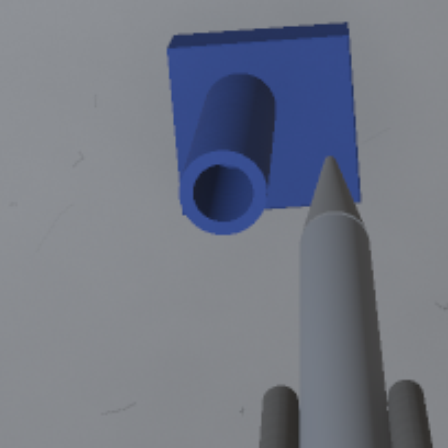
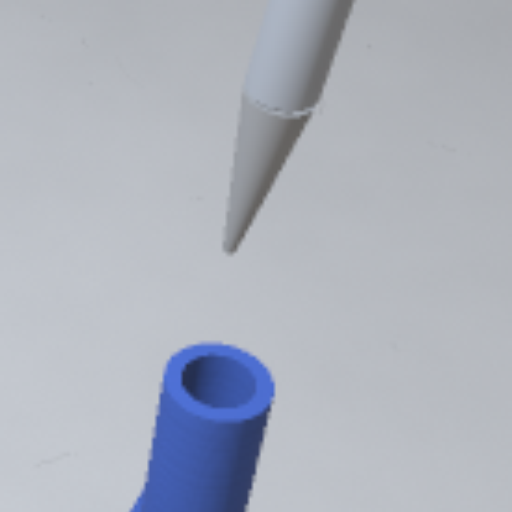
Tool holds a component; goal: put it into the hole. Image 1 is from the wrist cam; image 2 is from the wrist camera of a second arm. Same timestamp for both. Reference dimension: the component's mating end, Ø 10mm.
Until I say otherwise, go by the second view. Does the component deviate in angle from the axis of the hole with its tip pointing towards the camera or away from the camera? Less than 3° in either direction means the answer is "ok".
ok
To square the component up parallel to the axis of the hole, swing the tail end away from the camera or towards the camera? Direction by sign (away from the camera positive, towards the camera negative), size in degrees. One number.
+1
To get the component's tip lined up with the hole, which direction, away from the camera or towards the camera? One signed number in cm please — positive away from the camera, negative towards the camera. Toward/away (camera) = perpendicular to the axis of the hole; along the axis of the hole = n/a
-2.00
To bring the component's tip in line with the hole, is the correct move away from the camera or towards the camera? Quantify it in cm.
2.00 cm towards
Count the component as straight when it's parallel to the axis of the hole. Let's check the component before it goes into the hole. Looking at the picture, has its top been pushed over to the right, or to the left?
Right
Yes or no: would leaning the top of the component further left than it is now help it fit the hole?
yes
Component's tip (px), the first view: x=330, y=161
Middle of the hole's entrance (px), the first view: x=223, y=193
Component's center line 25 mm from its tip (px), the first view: x=333, y=227
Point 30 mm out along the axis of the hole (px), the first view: x=210, y=258
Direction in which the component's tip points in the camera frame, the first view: [-0.01, -0.26, 0.97]
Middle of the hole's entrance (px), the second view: x=218, y=381
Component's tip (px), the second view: x=229, y=249
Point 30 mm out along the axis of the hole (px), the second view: x=250, y=224
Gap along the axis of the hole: 0.76 cm
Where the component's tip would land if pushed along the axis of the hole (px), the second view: x=222, y=286
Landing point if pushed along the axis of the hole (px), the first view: x=329, y=148
